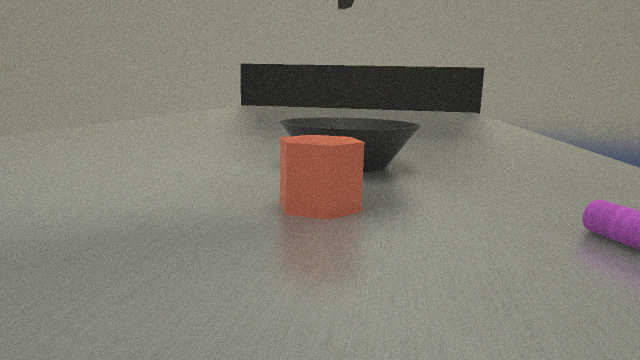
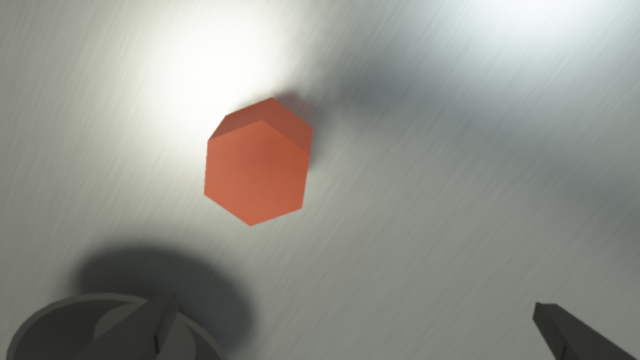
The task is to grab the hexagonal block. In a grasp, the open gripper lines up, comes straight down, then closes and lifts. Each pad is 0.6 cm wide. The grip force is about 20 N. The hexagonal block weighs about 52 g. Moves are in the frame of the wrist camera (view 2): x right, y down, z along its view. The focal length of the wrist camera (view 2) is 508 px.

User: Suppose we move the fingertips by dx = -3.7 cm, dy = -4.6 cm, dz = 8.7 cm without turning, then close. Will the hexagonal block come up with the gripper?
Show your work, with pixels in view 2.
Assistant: Open fingertips: (152, 156) and (375, 161)
Their height above the table: 1.1 cm
Way in: clear.
The fingers overlap it by 2.7 cm from their tips.
Width at the pads: 4.2 cm
Once gripped, the pads press on it about 5° from head-on.
Weight: about 52 g
Center of mass: (261, 159), 0.3 cm horizontally from the middle of where it's gripped
The pads can hold that.
Answer: Yes
